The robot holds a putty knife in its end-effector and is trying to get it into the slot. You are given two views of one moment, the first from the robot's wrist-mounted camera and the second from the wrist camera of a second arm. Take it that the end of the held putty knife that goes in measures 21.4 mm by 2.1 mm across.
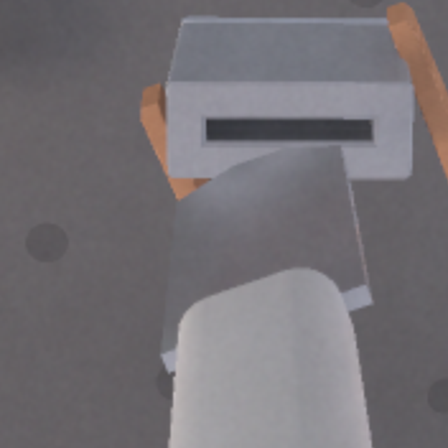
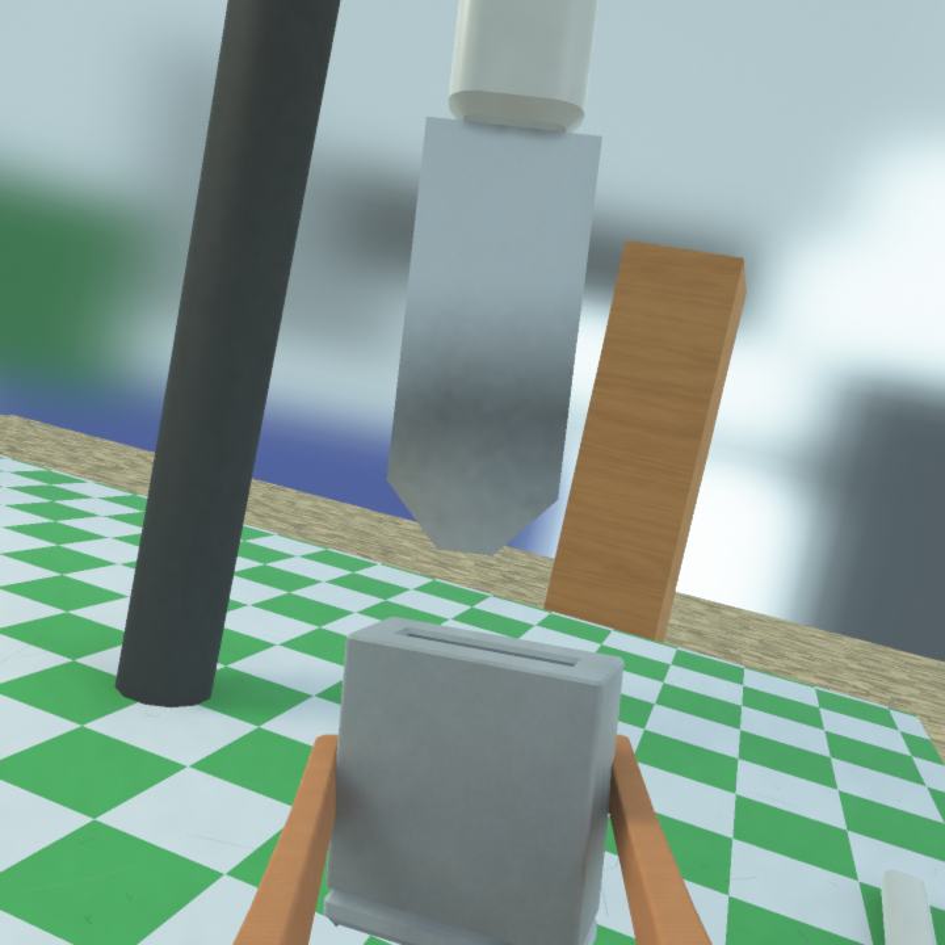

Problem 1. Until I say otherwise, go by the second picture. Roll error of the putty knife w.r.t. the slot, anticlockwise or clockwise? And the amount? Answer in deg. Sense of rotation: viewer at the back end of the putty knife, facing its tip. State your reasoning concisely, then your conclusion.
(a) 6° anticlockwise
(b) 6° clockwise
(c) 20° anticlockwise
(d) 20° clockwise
Across its tip, its midline runs from [437, 548] to [492, 555]
Matched to the slot, that would run from [439, 547] to [491, 556]
So it's rolled about 20° anticlockwise
Final answer: c

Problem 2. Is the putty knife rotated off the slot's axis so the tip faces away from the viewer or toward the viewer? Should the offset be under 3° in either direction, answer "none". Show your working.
Tip at [465, 552]
50 mm back along its center line: [511, 148]
If it were straight, that would be at [502, 148]
The difference has a component of 0.8 px toward the viewer
At about 2.51 px/mm, that's 0.8 / 2.51 = 0.3 mm
Its back end leans asin(0.3 / 50) = 0° that way
Final answer: none

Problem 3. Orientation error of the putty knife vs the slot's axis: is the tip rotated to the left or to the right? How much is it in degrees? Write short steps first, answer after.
Tip at [465, 552]
50 mm back along its center line: [511, 148]
If it were straight, that would be at [502, 148]
The difference has a component of 9.8 px to the right
At about 8.17 px/mm, that's 9.8 / 8.17 = 1.2 mm
Its back end leans asin(1.2 / 50) = 1° that way, so its tip points to the left
Final answer: 1° left

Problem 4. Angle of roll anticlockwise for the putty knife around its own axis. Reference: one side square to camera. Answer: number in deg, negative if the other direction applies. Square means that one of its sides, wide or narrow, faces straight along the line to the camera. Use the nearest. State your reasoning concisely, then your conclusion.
Across its tip, its midline runs from [437, 548] to [492, 555]
Square to the camera, that would run from [437, 548] to [492, 555]
So it's rolled about 0°
Final answer: 0

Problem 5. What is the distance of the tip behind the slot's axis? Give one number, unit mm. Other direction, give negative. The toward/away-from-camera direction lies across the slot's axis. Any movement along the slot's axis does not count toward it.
1.0

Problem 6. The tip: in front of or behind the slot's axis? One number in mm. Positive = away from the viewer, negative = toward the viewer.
1.0
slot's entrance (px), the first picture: [289, 131]
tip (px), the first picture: [260, 160]
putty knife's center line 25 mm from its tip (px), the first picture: [263, 230]
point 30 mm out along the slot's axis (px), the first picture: [290, 209]
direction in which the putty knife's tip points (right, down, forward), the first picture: [-0.04, -0.30, 0.95]
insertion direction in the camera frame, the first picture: [-0.02, -0.30, 0.95]
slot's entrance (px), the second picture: [485, 645]
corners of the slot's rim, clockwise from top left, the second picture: [399, 633], [409, 628], [576, 658], [569, 664]
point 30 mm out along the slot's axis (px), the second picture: [508, 406]
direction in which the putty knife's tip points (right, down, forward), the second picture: [-0.11, 0.99, 0.06]
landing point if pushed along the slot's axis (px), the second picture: [457, 641]
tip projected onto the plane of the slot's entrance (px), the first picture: [261, 133]
